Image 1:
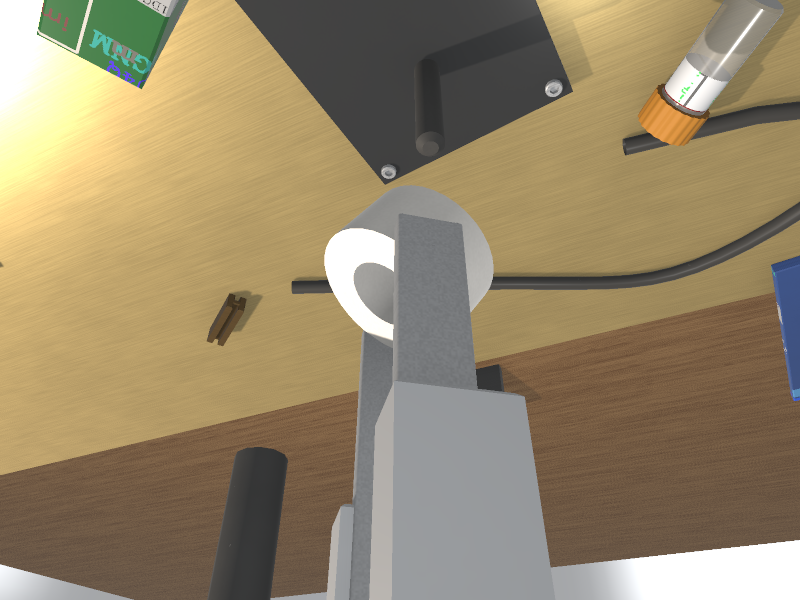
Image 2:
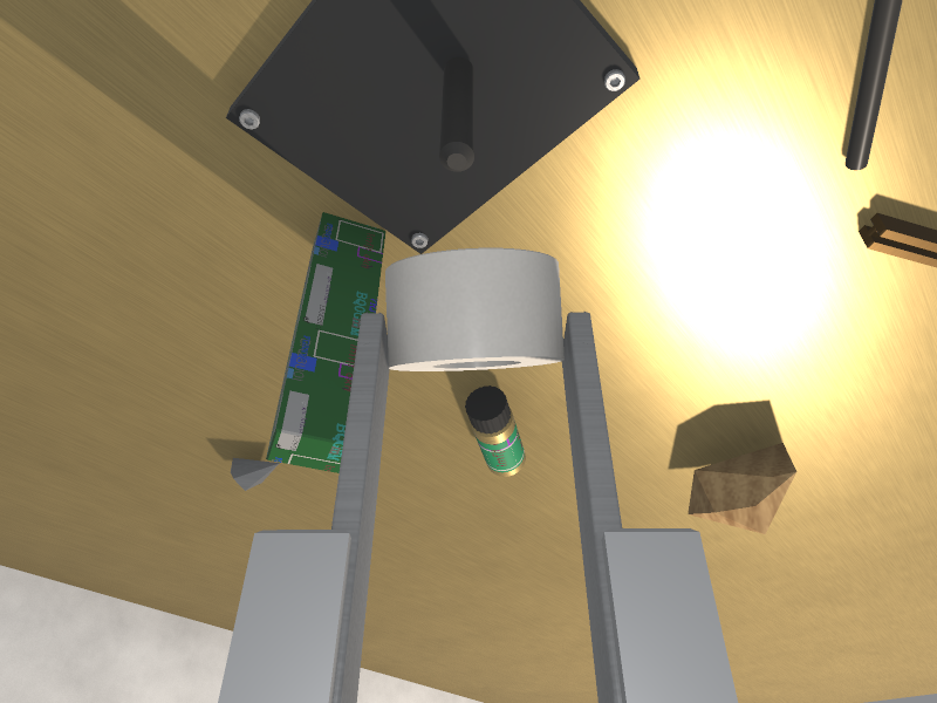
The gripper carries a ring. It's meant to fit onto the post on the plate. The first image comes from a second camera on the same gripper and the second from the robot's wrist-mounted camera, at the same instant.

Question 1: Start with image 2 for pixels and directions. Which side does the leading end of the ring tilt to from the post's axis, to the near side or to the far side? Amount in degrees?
34° to the near side
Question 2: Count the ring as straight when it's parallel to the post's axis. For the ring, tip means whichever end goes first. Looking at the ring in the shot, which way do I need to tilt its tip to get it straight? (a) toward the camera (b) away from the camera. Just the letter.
b
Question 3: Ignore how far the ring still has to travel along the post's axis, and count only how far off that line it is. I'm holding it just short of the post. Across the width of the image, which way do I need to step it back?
To the left.
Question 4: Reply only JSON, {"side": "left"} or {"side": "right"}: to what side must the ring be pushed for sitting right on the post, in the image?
{"side": "left"}
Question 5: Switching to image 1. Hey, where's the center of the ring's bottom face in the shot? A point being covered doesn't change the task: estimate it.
[430, 249]
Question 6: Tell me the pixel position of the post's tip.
[430, 148]
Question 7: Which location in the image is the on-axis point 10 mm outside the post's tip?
[431, 169]
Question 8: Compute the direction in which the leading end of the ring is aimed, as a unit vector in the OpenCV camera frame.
[0.56, -0.59, 0.58]
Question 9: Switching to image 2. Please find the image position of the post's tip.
[456, 161]
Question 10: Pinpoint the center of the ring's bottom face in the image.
[472, 268]
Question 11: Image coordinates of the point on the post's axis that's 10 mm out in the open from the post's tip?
[456, 186]
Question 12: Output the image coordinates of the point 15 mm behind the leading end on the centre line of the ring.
[475, 337]
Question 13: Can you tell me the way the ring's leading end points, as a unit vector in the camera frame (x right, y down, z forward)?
[-0.05, -1.00, 0.08]
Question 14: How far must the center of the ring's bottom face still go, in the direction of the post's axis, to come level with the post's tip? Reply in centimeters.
3.87 cm
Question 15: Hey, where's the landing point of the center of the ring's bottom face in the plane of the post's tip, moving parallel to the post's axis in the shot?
[472, 162]
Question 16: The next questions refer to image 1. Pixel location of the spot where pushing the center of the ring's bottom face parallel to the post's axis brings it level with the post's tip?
[426, 158]
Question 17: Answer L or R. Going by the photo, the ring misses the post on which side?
L
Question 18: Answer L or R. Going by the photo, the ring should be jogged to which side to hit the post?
R
